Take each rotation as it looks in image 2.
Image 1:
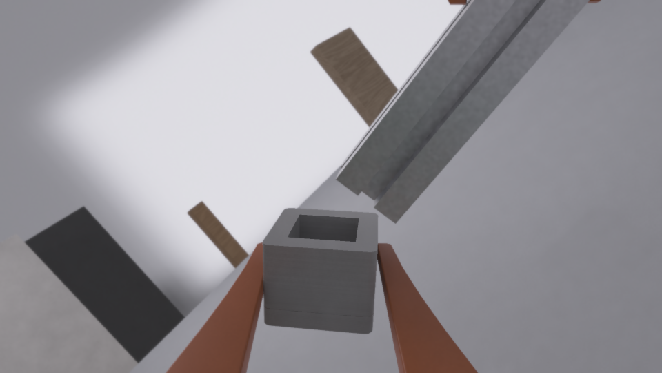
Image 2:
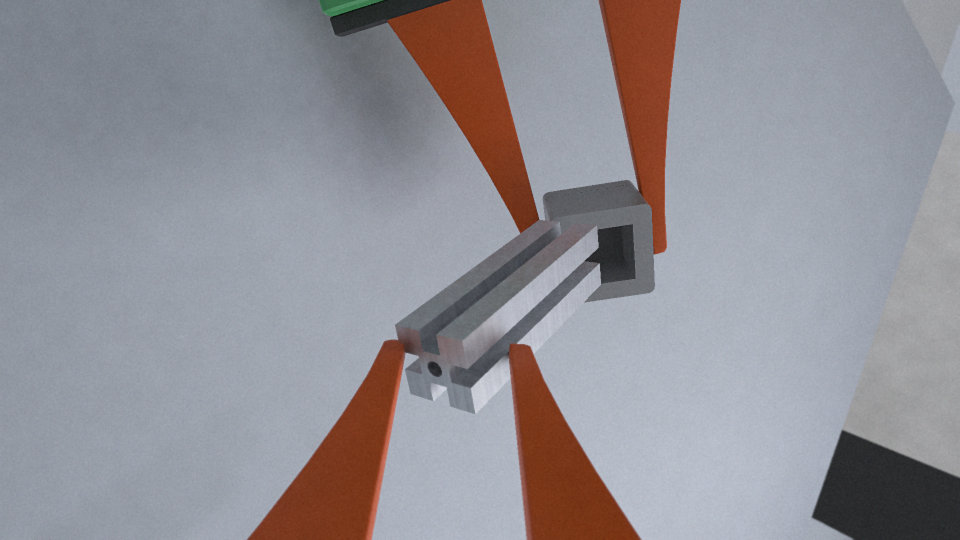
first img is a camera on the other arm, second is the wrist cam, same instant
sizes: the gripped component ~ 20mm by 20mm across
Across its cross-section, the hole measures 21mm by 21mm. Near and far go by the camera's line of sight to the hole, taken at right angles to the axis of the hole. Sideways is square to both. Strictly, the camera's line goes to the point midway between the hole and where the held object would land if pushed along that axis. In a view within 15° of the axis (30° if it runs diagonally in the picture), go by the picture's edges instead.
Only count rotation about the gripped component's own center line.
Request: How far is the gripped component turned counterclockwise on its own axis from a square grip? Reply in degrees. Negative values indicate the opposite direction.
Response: 13

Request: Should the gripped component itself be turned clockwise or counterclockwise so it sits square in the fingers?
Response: Clockwise
